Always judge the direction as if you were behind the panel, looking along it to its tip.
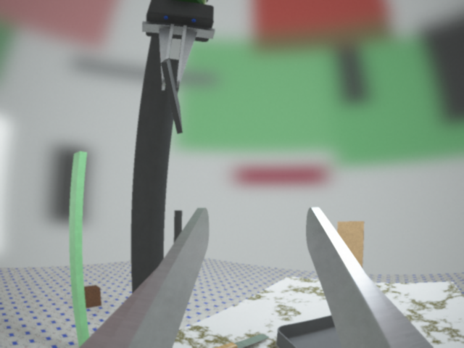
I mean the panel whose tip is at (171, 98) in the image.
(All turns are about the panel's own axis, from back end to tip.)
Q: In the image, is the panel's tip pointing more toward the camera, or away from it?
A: Toward

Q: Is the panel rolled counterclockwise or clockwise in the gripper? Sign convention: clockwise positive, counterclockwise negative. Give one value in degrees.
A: 18.5
